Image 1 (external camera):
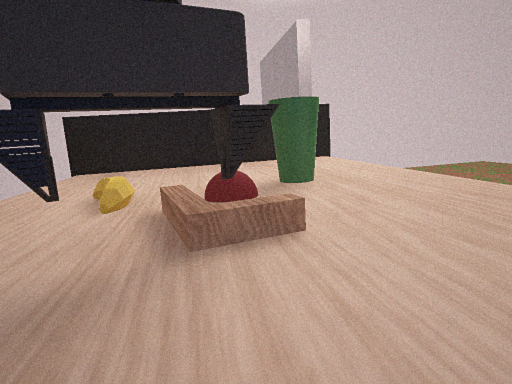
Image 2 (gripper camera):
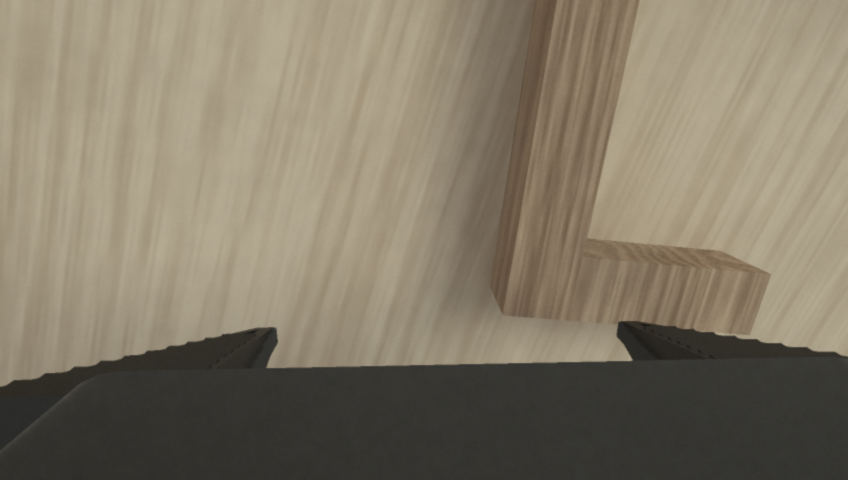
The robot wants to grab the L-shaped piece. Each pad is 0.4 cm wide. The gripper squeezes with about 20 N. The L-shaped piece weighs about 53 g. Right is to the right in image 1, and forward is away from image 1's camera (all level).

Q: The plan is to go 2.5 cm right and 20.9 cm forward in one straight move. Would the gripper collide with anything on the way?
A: Yes
